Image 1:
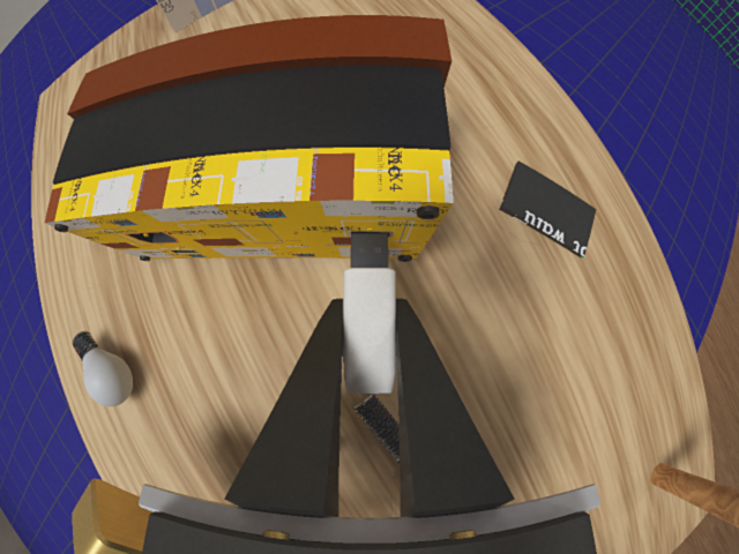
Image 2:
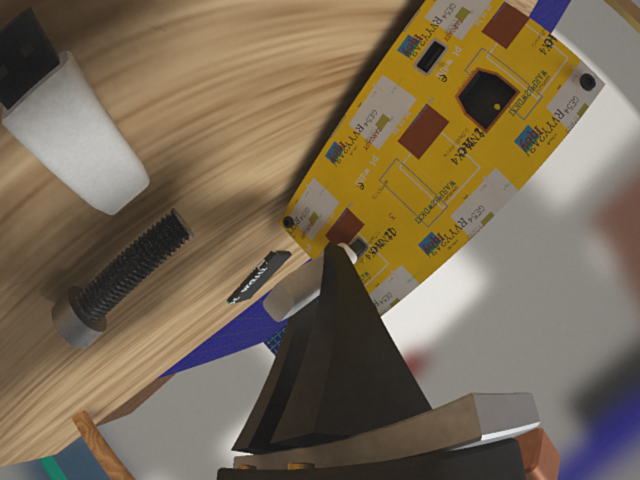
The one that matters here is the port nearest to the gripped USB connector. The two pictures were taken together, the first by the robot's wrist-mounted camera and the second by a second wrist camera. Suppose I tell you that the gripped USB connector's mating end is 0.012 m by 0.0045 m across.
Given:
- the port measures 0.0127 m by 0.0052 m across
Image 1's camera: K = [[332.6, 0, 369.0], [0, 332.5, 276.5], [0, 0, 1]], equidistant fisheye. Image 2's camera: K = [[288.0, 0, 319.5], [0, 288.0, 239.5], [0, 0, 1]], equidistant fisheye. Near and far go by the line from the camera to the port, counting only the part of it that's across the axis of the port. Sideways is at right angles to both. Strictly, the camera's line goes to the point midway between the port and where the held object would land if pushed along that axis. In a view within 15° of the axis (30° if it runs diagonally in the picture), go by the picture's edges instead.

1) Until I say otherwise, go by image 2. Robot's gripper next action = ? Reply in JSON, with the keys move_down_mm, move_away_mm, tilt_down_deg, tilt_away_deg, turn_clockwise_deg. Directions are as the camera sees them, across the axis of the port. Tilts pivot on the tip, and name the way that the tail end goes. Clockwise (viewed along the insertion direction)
{"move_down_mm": 0.0, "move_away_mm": 0.3, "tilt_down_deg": 0, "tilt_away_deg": -1, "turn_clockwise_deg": 0}
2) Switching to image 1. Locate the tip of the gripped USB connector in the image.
[369, 234]
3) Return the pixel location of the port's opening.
[370, 234]
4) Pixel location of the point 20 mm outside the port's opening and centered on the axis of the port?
[369, 295]
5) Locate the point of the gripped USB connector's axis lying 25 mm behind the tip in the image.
[369, 311]
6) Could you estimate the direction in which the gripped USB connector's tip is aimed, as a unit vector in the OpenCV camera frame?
[0.00, -0.99, 0.15]
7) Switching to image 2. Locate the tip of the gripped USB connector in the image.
[353, 251]
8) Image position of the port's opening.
[353, 251]
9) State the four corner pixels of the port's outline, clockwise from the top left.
[357, 238], [366, 246], [349, 264], [341, 256]
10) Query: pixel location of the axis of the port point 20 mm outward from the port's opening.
[330, 268]
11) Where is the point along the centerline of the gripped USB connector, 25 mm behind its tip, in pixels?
[322, 273]
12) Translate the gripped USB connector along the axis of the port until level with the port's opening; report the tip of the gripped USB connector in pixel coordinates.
[354, 251]
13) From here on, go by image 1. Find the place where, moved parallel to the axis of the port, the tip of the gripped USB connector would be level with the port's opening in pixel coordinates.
[369, 234]
